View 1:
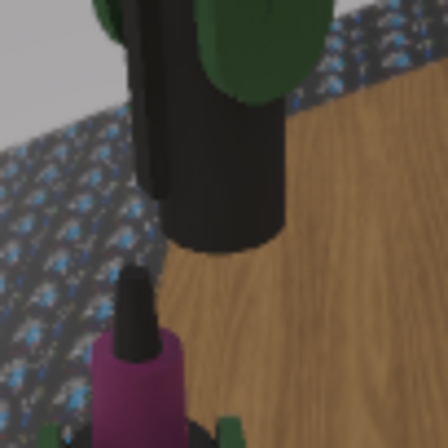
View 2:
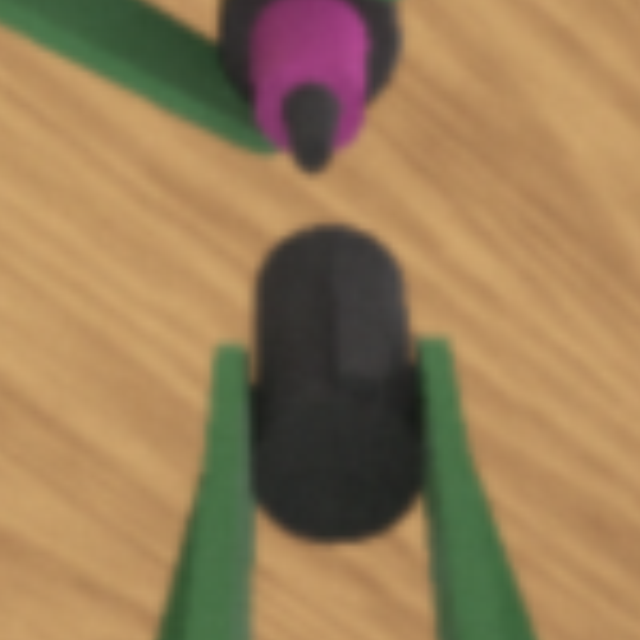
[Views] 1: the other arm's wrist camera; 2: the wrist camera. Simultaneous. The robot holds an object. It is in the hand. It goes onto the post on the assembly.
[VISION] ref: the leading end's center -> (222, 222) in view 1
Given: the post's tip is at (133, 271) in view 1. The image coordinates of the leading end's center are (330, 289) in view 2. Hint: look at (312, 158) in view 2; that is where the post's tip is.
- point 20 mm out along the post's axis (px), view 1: (127, 101)
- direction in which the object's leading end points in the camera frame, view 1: [0.06, 0.75, 0.66]
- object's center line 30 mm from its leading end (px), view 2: (337, 459)
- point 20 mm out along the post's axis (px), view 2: (314, 266)
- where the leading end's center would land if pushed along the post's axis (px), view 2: (329, 287)
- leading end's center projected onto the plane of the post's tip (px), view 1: (222, 226)

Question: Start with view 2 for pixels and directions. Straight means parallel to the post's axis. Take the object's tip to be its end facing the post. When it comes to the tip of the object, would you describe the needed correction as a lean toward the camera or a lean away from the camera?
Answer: Toward

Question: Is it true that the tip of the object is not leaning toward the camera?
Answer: Yes

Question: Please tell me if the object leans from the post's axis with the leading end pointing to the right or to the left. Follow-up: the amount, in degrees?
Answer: 0°

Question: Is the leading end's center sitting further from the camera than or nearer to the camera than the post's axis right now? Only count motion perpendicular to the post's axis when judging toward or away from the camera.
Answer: further

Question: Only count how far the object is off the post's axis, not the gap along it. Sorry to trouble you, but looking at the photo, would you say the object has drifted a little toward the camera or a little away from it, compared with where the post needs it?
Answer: away
